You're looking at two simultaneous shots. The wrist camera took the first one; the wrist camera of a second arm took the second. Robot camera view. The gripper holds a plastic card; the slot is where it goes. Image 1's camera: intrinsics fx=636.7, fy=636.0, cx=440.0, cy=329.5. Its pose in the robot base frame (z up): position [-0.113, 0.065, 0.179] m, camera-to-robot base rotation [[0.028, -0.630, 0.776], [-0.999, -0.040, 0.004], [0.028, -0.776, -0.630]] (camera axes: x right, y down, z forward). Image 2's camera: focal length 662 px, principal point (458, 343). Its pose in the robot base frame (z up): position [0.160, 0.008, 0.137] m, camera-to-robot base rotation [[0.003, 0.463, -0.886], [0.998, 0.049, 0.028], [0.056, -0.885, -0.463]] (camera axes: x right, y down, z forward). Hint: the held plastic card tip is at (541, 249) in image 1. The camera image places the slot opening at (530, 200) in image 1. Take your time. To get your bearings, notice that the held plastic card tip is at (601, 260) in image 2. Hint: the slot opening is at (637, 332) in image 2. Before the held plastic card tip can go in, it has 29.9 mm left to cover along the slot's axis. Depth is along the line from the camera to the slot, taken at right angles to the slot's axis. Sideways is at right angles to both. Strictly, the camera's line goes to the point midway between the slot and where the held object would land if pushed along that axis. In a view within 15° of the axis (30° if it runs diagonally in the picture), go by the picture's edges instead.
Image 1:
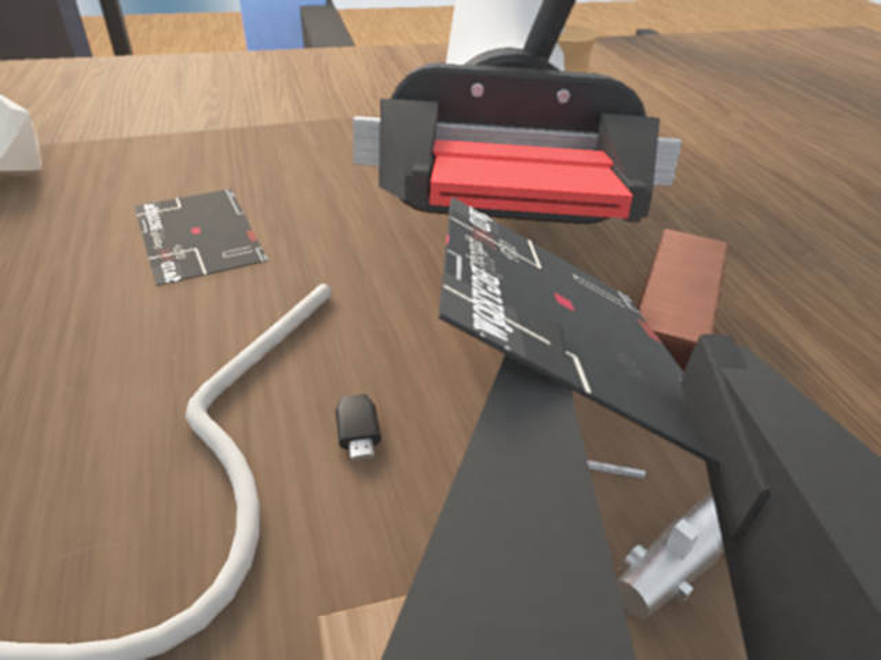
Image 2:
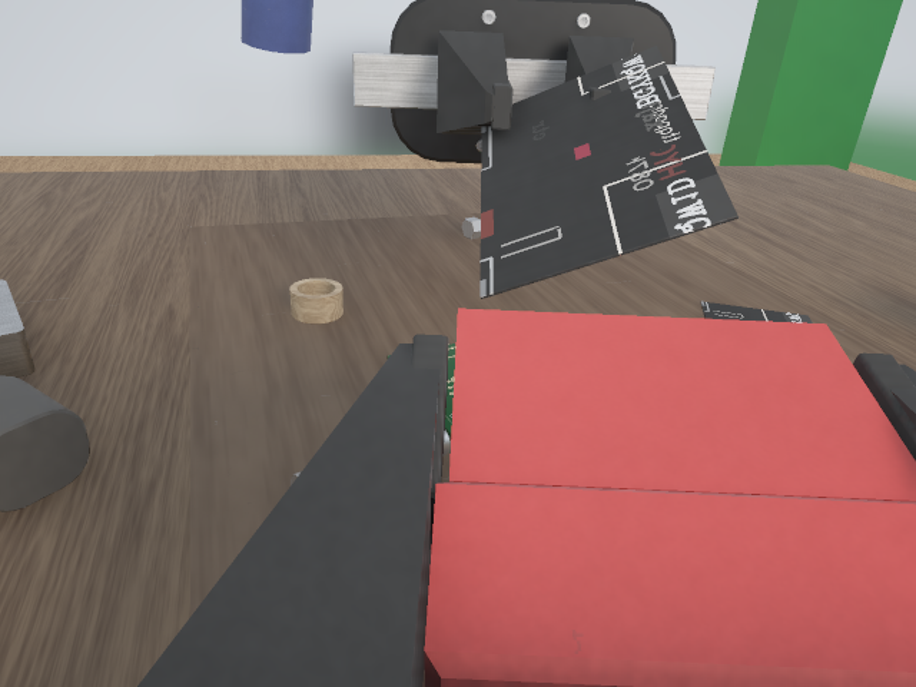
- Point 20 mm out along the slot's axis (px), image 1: (536, 220)
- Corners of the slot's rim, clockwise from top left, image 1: (443, 191), (618, 203), (617, 208), (442, 196)
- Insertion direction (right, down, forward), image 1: [0.04, -0.45, 0.89]
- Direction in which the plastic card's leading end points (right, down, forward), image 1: [0.03, -0.37, 0.93]
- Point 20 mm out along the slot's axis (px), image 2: (618, 267)
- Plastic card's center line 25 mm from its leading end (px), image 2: (588, 194)
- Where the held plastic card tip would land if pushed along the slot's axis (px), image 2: (625, 354)
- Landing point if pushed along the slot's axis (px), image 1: (531, 215)
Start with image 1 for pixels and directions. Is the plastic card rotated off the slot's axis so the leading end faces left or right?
Left
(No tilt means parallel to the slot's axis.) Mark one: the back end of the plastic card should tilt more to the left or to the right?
left
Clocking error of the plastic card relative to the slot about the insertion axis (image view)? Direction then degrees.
CW 26 deg
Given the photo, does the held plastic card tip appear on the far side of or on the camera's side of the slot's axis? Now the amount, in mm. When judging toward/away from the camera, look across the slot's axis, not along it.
4.8 mm to the far side
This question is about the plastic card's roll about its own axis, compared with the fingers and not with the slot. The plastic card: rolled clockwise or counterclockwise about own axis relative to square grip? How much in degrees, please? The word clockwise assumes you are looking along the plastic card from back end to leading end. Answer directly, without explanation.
26 degrees clockwise
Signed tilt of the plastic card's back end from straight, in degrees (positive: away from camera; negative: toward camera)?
-5°
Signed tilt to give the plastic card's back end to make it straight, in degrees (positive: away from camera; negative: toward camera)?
+5°
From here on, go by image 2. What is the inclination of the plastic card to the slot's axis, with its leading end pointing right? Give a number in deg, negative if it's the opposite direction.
-2
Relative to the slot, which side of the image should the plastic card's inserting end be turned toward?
Right
